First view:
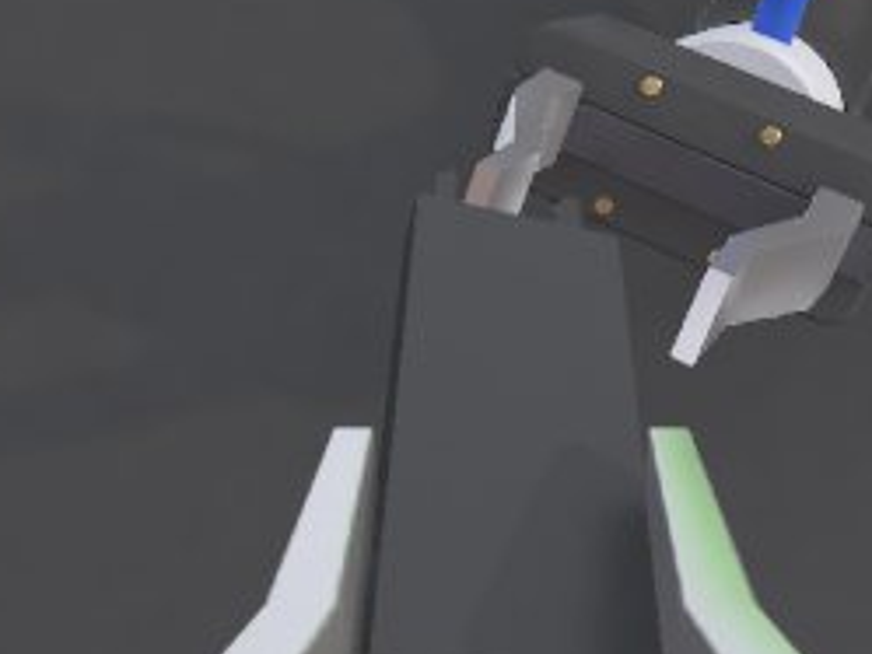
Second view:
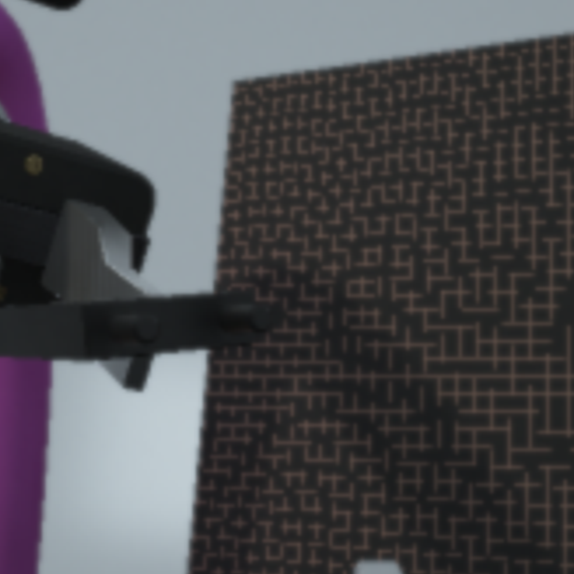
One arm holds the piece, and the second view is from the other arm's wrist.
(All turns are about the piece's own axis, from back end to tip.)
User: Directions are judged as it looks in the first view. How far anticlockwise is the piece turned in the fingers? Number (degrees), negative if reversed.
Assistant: -16
